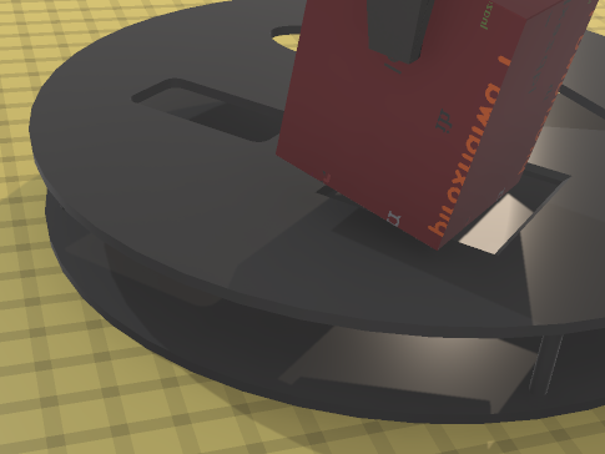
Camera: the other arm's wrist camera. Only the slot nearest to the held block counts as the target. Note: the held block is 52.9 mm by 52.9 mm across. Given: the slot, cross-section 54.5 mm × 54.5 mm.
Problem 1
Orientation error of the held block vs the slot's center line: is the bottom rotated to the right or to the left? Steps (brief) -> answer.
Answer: Bottom at (402, 169)
30 mm back along its center line: (435, 68)
If it were straight, that would be at (414, 61)
The difference has a component of 21.8 px to the right
At about 3.82 px/mm, that's 21.8 / 3.82 = 5.7 mm
Its upper end leans asin(5.7 / 30) = 11° that way, so its bottom points to the left
Final answer: Left
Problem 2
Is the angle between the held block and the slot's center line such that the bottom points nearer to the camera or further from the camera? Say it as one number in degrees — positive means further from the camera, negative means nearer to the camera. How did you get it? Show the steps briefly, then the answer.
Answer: If it were straight, the held block would be seen about 65° from end-on
It's seen about 62° from end-on
Its upper end leans 65 - 62 = 3° nearer to the camera, so its bottom points further from the camera
Final answer: 3
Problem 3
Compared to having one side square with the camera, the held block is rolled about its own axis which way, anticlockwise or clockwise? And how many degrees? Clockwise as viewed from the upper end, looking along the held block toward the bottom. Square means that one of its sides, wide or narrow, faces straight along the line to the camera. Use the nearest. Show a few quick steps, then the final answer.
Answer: Across its bottom, its midline runs from (327, 126) to (480, 214)
Square to the camera, that would run from (314, 139) to (489, 200)
So it's rolled about 21° clockwise
Final answer: Clockwise, 21 degrees
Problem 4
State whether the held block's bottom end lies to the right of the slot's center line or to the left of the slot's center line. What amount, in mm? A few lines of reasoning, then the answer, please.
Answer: Bottom at (402, 169), slot at (448, 183)
Gap along the axis ≈ 8.6 mm
Pushed straight in, it lands at (399, 197)
Its miss has a component of 46.5 px to the left
Scale that way ≈ 3.36 px/mm
Offset = 46.5 / 3.36 = 13.8 mm
Final answer: Left, 13.8 mm
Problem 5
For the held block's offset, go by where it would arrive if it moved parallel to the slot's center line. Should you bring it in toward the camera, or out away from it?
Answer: Out away from it
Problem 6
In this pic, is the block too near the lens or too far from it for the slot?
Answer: Too near
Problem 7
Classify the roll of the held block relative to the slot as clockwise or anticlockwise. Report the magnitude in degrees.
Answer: Clockwise, 2 degrees
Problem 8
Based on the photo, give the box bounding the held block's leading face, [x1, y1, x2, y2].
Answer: [275, 101, 518, 251]
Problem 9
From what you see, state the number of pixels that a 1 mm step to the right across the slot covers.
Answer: 3.3
